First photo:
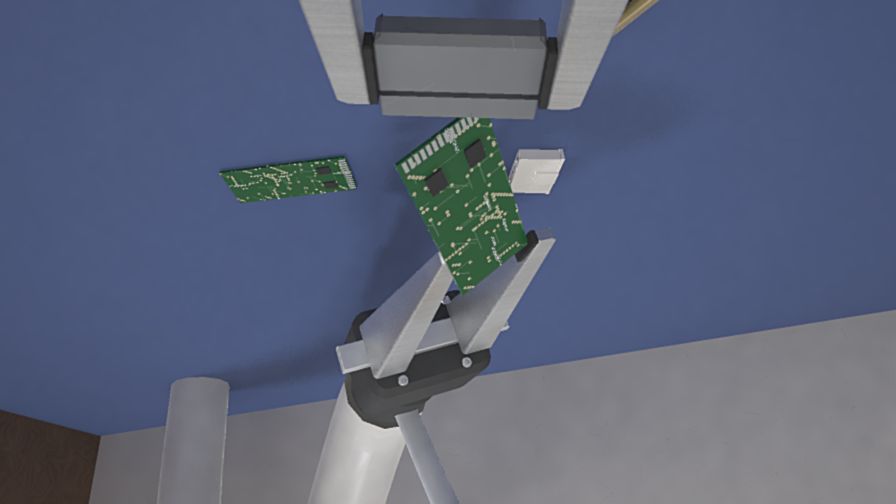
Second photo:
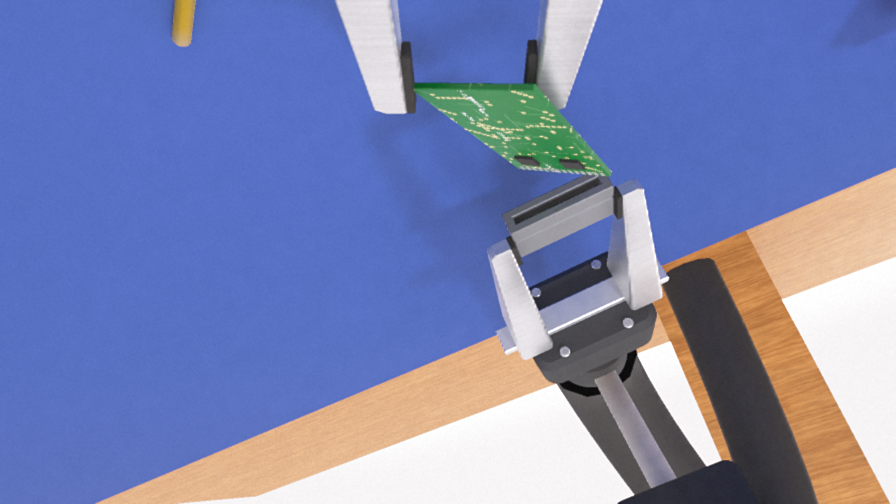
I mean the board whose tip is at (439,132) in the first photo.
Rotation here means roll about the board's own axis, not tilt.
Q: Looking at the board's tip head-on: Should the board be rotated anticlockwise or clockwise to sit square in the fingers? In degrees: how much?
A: Clockwise, 12°
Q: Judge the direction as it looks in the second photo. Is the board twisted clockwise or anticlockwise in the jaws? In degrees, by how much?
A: Clockwise, 12°
